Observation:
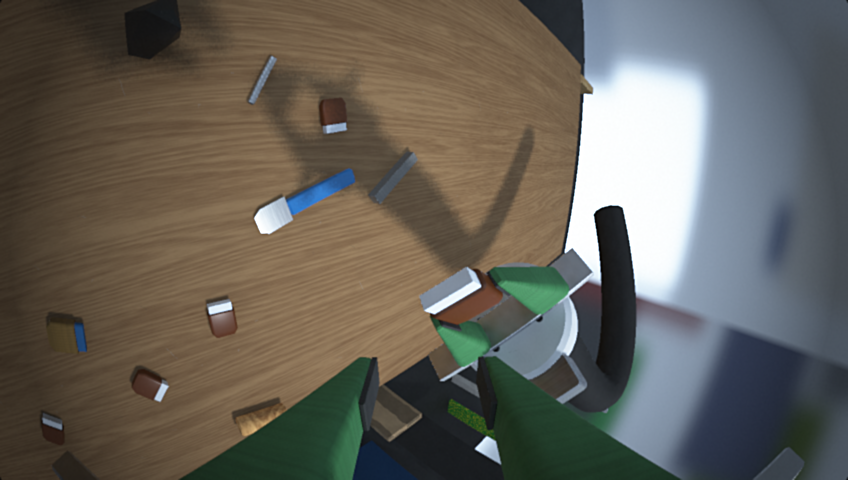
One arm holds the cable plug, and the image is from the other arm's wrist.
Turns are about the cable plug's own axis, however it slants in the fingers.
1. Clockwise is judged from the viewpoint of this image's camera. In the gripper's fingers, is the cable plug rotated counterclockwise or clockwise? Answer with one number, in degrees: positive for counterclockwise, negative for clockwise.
-7
